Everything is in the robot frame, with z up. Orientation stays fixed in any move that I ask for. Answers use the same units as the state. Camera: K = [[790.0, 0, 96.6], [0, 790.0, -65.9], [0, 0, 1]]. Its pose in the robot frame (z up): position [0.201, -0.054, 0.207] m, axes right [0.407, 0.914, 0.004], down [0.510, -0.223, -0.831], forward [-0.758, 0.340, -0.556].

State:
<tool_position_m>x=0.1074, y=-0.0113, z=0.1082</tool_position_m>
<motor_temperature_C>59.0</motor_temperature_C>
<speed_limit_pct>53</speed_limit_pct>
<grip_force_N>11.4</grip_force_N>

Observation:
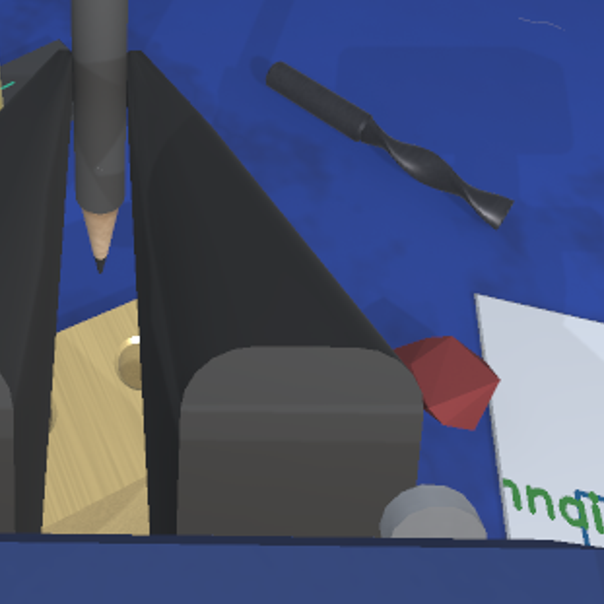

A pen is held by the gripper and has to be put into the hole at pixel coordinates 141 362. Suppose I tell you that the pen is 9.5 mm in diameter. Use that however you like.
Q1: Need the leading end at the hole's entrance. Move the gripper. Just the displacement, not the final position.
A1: x=0.0093, y=0.0056, z=-0.0235

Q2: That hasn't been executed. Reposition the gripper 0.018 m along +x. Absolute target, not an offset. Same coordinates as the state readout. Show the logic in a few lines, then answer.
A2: Now at x=0.1074, y=-0.0113, z=0.1082
Move by x=0.0180, y=0.0000, z=0.0000
x: 0.1074 + 0.0180 = 0.1254
y: -0.0113 + 0.0000 = -0.0113
z: 0.1082 + 0.0000 = 0.1082
=> x=0.1254, y=-0.0113, z=0.1082
